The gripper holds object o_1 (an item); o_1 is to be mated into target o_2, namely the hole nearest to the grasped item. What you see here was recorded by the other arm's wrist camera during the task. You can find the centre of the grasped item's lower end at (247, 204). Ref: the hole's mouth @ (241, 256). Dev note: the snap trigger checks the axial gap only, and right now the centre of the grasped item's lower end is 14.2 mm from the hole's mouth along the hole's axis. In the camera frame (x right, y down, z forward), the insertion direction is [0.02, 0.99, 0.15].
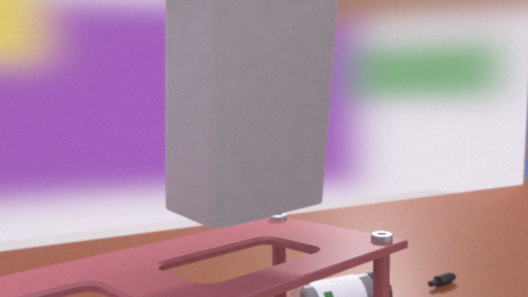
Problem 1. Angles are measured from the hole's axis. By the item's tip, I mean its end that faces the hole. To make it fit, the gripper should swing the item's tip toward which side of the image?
Right
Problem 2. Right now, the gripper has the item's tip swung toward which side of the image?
Left
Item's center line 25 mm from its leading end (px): (251, 110)
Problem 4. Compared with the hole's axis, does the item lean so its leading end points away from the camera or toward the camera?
Away
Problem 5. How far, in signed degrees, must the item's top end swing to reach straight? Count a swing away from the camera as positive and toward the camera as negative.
+6°
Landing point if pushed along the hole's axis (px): (249, 255)
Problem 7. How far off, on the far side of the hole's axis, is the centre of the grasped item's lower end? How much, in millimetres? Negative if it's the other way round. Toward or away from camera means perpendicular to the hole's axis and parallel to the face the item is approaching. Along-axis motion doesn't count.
1.0
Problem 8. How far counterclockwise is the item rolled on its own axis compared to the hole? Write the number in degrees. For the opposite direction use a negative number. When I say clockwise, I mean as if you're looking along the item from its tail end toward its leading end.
1
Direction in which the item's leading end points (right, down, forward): [-0.05, 0.97, 0.25]
